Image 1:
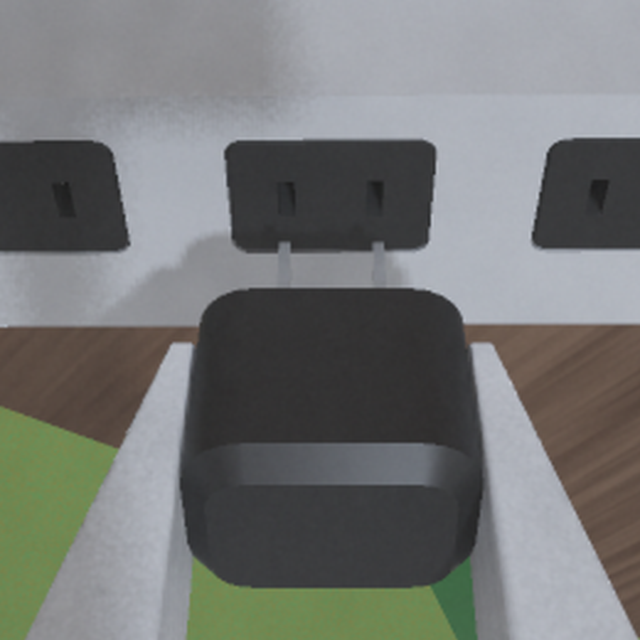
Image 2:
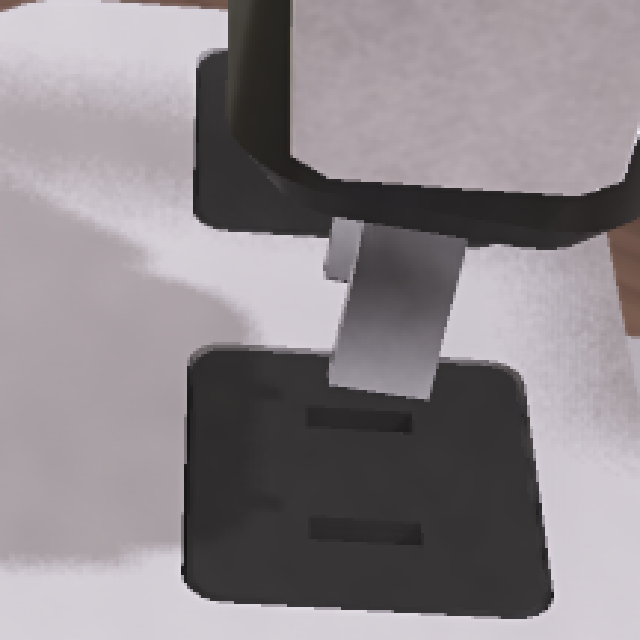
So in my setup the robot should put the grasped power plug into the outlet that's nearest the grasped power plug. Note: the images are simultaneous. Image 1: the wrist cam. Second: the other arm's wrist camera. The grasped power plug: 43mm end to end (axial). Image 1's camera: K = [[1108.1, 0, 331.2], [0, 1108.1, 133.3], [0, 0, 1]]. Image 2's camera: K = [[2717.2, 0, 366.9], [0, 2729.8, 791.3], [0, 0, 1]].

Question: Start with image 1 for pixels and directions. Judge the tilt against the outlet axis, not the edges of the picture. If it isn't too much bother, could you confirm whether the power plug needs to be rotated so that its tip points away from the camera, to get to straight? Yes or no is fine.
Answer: No
